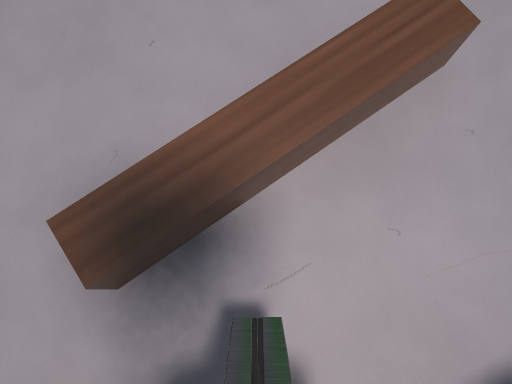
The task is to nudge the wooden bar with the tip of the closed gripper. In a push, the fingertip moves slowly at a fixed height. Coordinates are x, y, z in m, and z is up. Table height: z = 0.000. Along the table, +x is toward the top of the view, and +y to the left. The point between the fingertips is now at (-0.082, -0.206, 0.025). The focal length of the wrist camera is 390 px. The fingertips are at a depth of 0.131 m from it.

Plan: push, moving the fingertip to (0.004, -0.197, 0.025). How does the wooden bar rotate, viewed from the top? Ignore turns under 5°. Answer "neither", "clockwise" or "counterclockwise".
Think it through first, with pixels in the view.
The push goes from (257, 327) to (233, 92).
In the view, it goes mostly up.
The center of mass is at (275, 131). Projected to the push's height, it's at (276, 121).
The push's line passes left of the center of mass.
Pushing up, left of the center of mass, turns it clockwise.
Answer: clockwise
